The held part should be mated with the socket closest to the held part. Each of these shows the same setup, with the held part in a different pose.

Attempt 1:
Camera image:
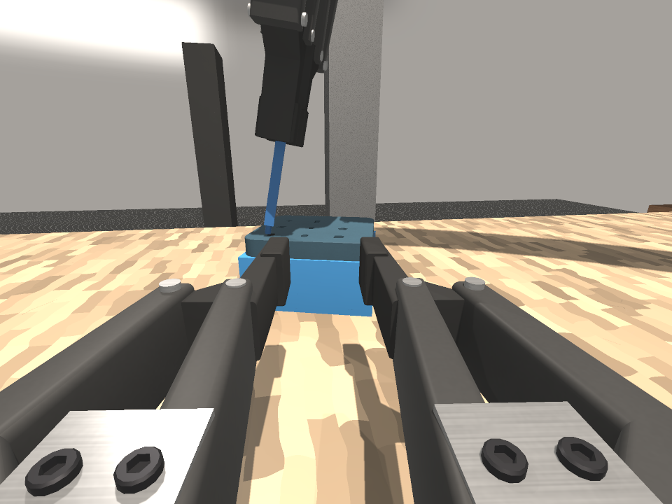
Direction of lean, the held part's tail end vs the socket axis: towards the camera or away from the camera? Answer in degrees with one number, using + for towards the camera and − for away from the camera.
0
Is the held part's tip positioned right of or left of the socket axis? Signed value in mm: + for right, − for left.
-2
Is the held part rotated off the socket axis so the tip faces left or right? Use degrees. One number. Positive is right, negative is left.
-11
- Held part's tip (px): (267,233)
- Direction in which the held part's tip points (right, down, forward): [-0.19, 0.95, 0.26]

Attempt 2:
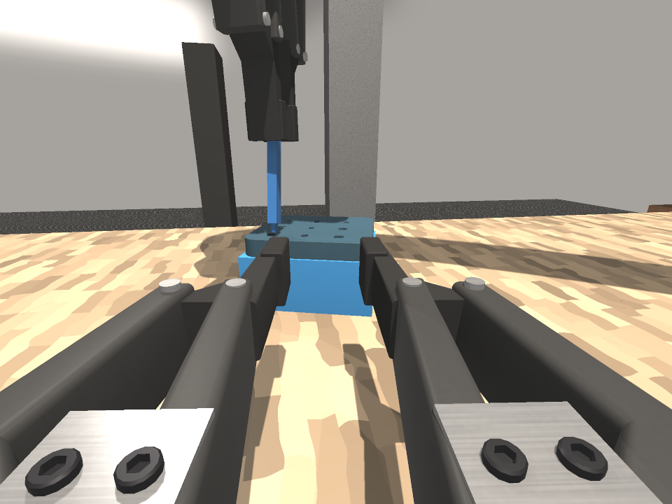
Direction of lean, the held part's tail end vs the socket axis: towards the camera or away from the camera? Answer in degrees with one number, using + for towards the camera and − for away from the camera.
-11
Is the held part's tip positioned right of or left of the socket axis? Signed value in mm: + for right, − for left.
2
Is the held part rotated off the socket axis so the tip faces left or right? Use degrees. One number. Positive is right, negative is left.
-3
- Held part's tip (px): (274,232)
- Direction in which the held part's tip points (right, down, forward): [-0.02, 0.99, 0.12]

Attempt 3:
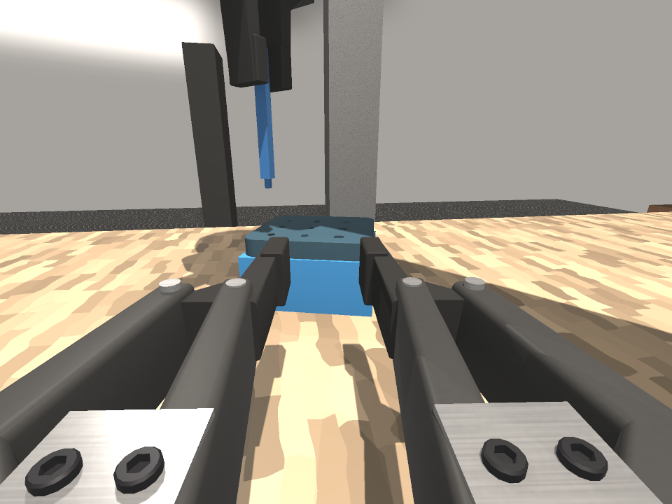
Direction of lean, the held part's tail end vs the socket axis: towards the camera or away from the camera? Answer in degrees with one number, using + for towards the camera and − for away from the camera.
0
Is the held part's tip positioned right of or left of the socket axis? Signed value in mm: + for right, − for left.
0
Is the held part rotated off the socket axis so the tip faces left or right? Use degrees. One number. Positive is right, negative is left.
0
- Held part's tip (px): (268,188)
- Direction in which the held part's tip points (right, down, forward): [0.00, 0.95, 0.30]

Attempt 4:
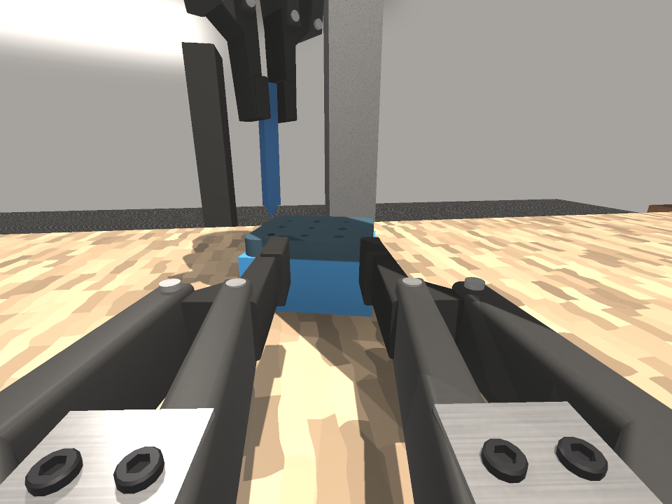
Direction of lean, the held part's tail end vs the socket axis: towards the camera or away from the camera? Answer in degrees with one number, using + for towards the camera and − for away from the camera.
0
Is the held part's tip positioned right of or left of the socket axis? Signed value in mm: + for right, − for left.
1
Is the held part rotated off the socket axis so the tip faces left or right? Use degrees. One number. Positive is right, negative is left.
-1
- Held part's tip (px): (272,214)
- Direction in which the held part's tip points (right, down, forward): [-0.02, 0.95, 0.30]

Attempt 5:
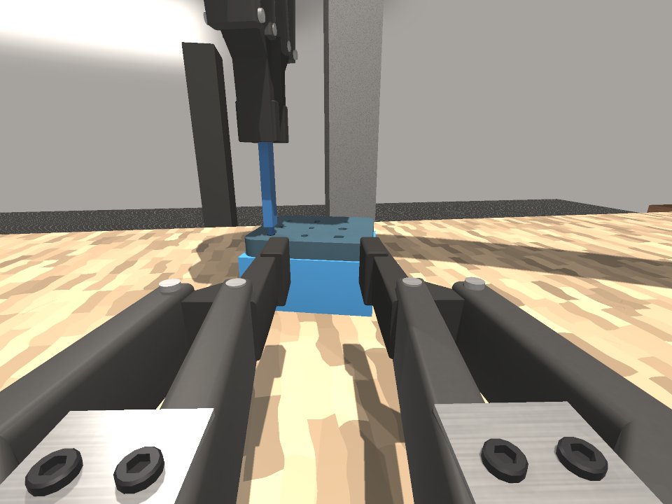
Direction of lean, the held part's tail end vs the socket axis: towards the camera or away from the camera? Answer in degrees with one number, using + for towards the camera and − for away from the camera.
0
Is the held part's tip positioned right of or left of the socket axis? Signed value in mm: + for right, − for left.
0
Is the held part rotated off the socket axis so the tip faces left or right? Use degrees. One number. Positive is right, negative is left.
0
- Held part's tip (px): (271,234)
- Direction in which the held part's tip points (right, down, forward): [0.00, 0.95, 0.31]

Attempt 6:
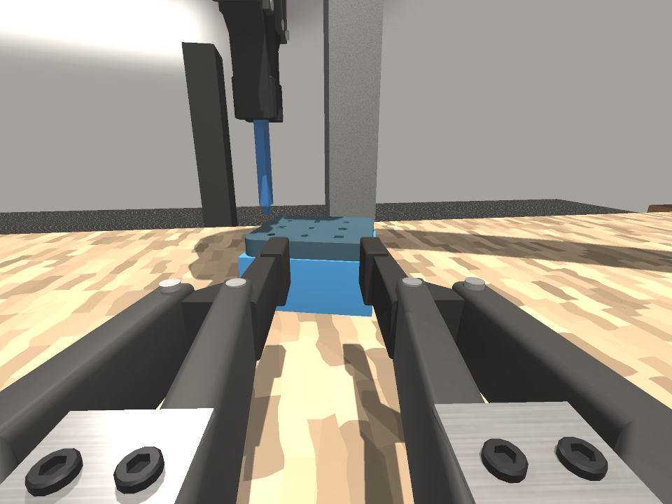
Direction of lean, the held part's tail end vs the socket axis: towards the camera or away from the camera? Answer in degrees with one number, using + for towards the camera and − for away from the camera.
0
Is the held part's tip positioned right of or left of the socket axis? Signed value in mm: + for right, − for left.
-2
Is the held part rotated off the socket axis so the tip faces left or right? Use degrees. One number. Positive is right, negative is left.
0
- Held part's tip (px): (267,214)
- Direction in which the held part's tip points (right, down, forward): [0.00, 0.95, 0.31]

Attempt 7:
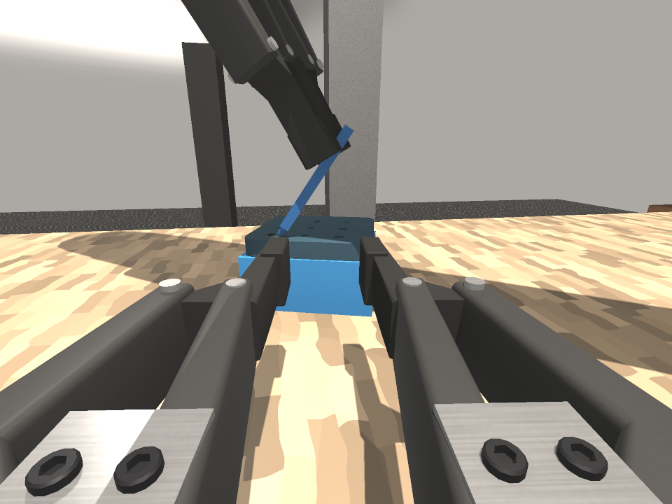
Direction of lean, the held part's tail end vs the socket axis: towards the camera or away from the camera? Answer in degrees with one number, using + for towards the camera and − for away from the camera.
12
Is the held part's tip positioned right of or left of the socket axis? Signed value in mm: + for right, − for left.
5
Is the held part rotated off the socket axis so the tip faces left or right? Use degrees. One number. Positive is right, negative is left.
-33
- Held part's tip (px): (280,233)
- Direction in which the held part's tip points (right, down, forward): [-0.57, 0.76, 0.32]

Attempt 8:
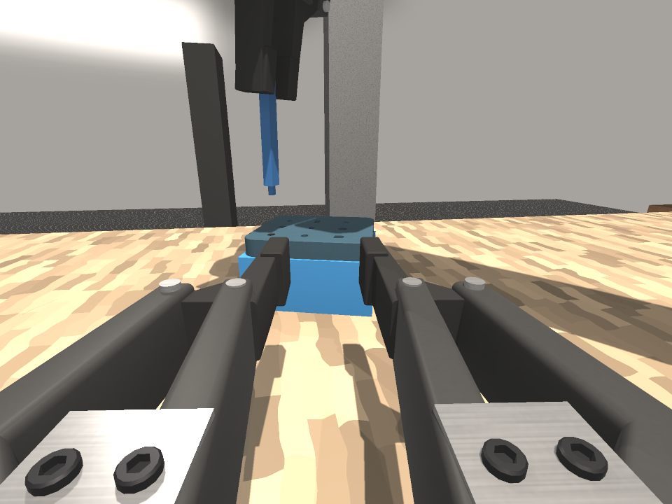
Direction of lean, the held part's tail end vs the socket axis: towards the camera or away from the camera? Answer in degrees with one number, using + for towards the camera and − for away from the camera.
2
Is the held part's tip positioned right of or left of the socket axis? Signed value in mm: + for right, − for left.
2
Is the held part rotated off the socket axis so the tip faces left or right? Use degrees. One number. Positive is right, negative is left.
-1
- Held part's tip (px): (272,194)
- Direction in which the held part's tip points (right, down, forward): [-0.02, 0.94, 0.34]
